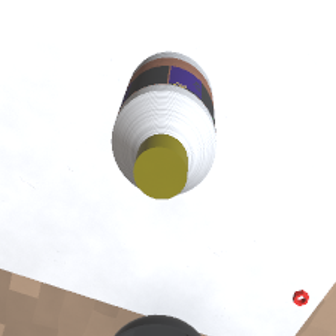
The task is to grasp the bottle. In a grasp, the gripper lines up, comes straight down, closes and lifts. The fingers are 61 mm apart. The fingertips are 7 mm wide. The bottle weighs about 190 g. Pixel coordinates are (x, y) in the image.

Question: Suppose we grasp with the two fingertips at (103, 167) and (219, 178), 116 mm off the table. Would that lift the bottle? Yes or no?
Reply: Yes
